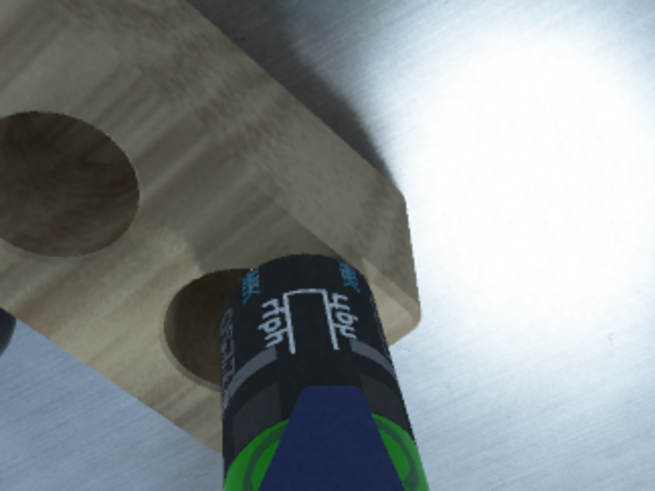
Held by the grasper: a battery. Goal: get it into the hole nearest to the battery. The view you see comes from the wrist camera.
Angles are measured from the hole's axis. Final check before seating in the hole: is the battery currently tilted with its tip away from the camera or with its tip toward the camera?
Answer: It is tilted with its tip 3° away from the camera.
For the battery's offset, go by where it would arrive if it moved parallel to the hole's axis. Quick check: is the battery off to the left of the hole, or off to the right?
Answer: It's off to the right.
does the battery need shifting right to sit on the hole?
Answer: no
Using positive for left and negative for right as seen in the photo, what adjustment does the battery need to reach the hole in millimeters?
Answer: +9 mm
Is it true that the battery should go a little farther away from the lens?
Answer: Yes
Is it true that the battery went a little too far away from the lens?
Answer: No
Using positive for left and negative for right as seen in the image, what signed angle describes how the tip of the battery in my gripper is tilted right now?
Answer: 8°
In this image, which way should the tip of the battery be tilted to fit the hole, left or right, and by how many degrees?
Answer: Right, 8 degrees
